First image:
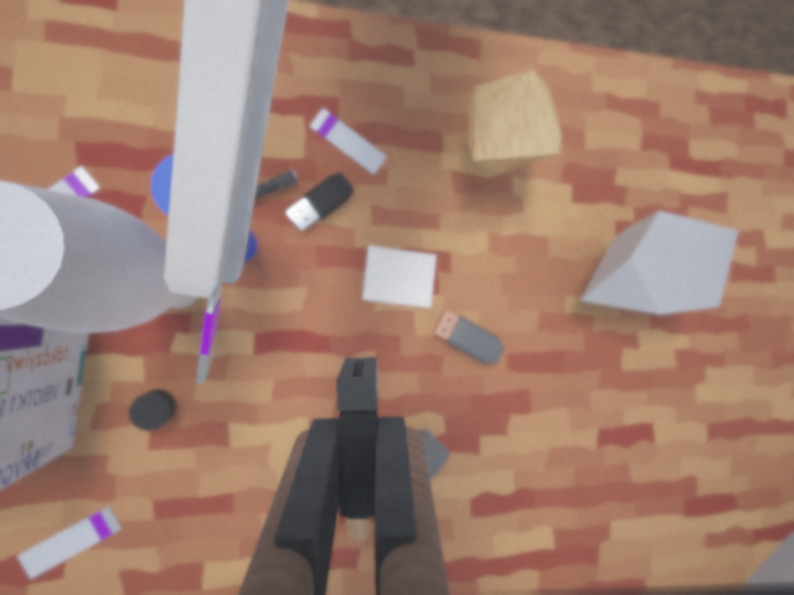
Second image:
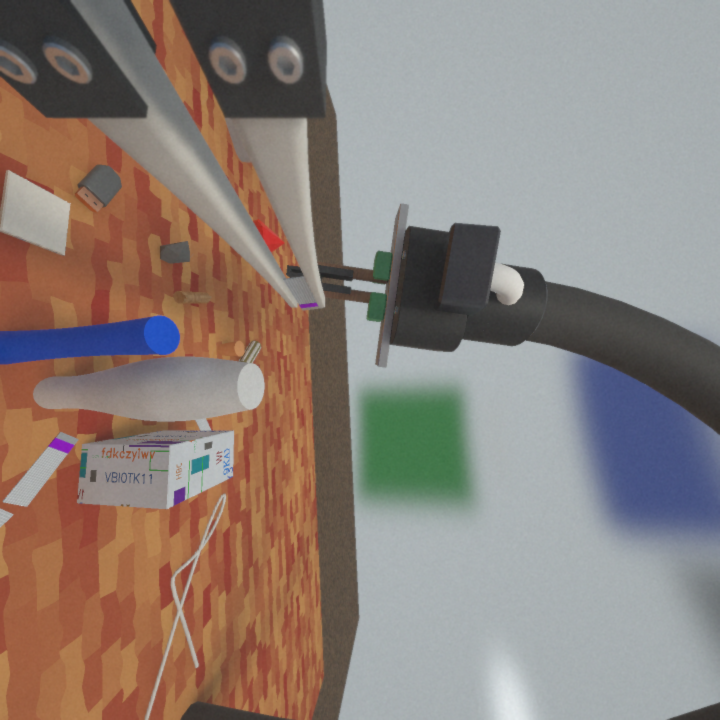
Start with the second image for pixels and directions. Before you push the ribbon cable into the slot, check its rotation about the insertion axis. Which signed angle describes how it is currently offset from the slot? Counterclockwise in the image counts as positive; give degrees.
+15°

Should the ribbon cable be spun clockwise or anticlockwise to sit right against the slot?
clockwise

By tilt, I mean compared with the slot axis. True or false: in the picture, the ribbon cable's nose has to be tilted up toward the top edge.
True

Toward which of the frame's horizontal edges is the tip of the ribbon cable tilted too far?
Toward the bottom edge

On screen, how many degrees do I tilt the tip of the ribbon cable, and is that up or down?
10°, up

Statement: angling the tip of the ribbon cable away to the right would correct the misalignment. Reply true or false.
true

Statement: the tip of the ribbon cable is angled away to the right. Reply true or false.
false

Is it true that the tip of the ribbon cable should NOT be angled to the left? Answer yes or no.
yes

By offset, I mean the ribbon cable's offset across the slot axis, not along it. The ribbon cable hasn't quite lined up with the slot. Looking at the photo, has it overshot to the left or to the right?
It has overshot to the right.

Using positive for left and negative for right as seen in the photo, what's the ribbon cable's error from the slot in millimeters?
-9 mm

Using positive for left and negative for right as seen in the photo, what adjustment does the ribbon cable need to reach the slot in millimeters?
+9 mm

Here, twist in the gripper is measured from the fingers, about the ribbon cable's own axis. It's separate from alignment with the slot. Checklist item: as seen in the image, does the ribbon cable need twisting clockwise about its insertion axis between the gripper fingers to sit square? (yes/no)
Yes

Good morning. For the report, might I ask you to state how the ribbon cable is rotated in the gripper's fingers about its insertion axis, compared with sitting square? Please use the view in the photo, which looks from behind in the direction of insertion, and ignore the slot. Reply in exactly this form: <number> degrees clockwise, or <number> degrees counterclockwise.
7 degrees counterclockwise

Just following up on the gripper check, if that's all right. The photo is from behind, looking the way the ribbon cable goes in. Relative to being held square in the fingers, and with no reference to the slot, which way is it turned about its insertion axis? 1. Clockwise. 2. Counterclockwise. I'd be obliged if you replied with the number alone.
2

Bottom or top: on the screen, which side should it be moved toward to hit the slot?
top

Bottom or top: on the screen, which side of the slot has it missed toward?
bottom

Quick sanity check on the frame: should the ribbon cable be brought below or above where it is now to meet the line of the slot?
Above
